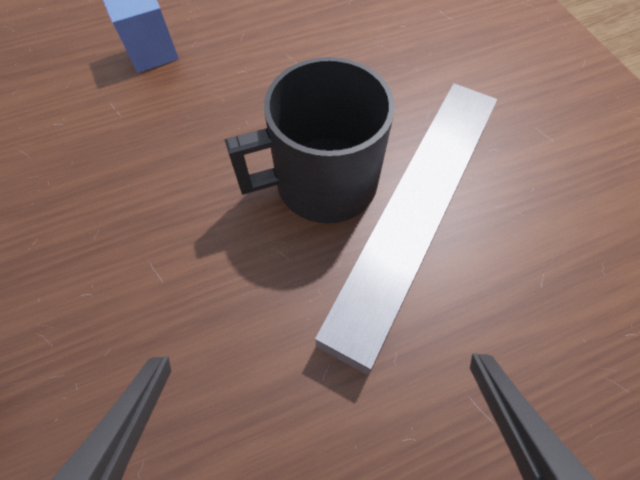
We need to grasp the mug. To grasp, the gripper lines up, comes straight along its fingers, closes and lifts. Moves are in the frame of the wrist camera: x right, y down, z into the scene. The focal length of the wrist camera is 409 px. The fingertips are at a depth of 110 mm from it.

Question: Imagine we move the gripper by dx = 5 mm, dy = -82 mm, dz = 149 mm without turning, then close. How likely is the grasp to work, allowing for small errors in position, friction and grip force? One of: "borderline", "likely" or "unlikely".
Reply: unlikely

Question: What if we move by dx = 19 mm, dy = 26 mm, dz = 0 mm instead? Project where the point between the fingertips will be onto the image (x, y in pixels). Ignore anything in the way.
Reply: (390, 459)

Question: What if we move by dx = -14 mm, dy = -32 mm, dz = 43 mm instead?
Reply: (283, 242)

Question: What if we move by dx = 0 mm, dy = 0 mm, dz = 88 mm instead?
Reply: (320, 307)

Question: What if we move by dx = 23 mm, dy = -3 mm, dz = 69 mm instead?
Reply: (371, 306)

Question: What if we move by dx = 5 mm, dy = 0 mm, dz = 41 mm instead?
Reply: (334, 328)

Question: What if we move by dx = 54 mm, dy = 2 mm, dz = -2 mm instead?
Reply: (523, 370)

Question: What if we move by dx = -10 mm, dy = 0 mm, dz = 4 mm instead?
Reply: (286, 357)

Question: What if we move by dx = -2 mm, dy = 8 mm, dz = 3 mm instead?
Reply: (313, 386)
